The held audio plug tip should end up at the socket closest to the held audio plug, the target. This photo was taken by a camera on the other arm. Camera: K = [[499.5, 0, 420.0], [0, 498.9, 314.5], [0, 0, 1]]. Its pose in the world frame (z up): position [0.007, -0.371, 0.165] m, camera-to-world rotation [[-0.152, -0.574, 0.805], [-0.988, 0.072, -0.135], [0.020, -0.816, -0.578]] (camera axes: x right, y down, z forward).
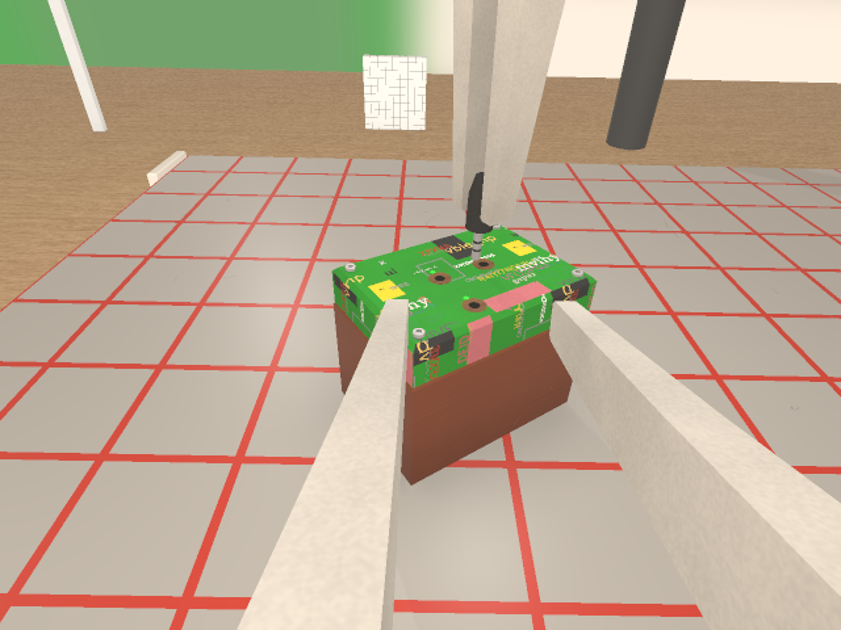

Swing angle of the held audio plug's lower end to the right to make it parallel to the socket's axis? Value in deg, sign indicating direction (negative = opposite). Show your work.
Lower end at (475, 259)
20 mm back along its center line: (480, 212)
If it were straight, that would be at (479, 211)
The difference has a component of 1.1 px to the right
At about 2.71 px/mm, that's 1.1 / 2.71 = 0.4 mm
Its top leans asin(0.4 / 20) = 1° that way, so its lower end points to the left
=> +1

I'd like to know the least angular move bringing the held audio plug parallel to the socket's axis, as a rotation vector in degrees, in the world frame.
[-1, 2, 0]

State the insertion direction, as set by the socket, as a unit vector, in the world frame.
[0.00, 0.00, -1.00]

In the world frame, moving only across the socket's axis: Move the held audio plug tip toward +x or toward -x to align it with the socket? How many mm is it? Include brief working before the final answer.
Move to the right ≈ 3.4 mm, along [-0.29, -0.96, 0.00]
Move further from the camera ≈ -0.8 mm, along [0.96, -0.29, 0.00]
x: 3.4 × -0.29 + -0.8 × 0.96 = -1.8 mm
=> 1.8 mm -x

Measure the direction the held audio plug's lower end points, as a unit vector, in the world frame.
[0.04, 0.01, -1.00]
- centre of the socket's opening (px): (483, 264)
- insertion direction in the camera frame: [-0.02, 0.82, 0.58]
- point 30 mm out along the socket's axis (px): (491, 191)
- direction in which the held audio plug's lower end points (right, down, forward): [-0.03, 0.79, 0.61]
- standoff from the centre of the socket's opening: 1.5 mm
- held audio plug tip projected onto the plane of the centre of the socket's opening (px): (475, 262)
